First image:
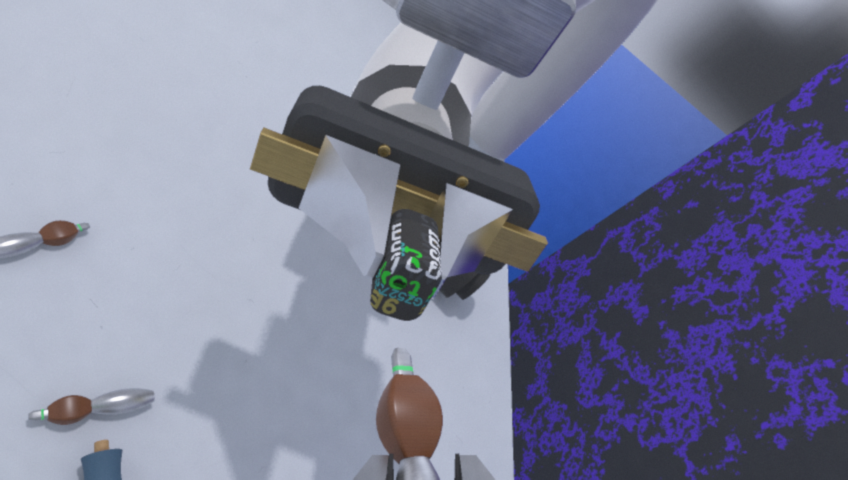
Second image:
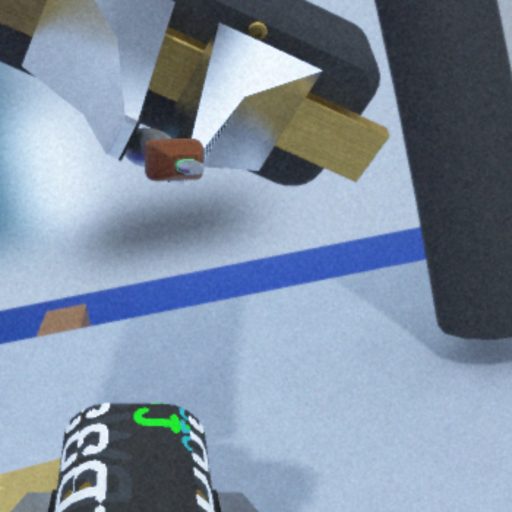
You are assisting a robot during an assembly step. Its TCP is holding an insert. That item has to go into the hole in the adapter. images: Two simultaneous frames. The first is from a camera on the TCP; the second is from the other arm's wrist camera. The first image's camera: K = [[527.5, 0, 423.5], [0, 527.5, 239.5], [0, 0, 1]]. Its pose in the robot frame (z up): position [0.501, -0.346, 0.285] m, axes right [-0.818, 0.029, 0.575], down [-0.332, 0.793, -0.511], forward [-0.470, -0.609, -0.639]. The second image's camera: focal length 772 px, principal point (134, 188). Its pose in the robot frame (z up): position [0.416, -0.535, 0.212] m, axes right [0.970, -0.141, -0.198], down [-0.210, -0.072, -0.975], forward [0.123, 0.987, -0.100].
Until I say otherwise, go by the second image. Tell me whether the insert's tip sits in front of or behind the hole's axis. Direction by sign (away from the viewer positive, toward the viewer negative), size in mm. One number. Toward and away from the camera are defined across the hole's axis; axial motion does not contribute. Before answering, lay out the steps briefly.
The second image: leading end at (195, 169), hole at (157, 457)
The first image: leading end at (400, 349), hole at (399, 284)
Let g be the gap along the axis, d the offset away from the second image's camera, and s the offset to the right in the second image
s ≈ 10.8 mm
In the second image it looks 50.0 mm out along the axis: 0.65 g - 0.76 d + 0.06 s = 50.0
In the first image it looks 13.7 mm out along the axis: 0.62 g + 0.69 d - 0.37 s = 13.7
Solving: g = 51.6 mm, d = -20.8 mm
Answer: -20.8

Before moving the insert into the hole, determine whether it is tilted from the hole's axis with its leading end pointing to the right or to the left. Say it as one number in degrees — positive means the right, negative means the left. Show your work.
Leading end at (195, 169)
30 mm back along its center line: (154, 150)
If it were straight, that would be at (185, 123)
The difference has a component of 33.8 px to the left
At about 4.52 px/mm, that's 33.8 / 4.52 = 7.5 mm
Its back end leans asin(7.5 / 30) = 14° that way, so its leading end points to the right
Answer: 14

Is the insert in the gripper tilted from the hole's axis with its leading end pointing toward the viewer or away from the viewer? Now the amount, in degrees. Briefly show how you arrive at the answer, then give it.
Leading end at (195, 169)
30 mm back along its center line: (154, 150)
If it were straight, that would be at (185, 123)
The difference has a component of 21.7 px away from the viewer
At about 4.29 px/mm, that's 21.7 / 4.29 = 5.1 mm
Its back end leans asin(5.1 / 30) = 10° that way, so its leading end points toward the viewer
Answer: toward, 10°

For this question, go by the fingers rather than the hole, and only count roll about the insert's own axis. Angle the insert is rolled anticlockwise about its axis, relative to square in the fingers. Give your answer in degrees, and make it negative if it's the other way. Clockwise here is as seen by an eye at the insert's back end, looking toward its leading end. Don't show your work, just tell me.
-24
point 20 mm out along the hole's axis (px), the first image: (398, 328)
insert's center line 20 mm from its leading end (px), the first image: (412, 444)
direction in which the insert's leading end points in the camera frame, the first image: [-0.15, -0.75, 0.64]
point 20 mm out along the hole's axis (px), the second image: (154, 369)
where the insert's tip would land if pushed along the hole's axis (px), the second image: (227, 314)
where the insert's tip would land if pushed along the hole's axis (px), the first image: (402, 221)
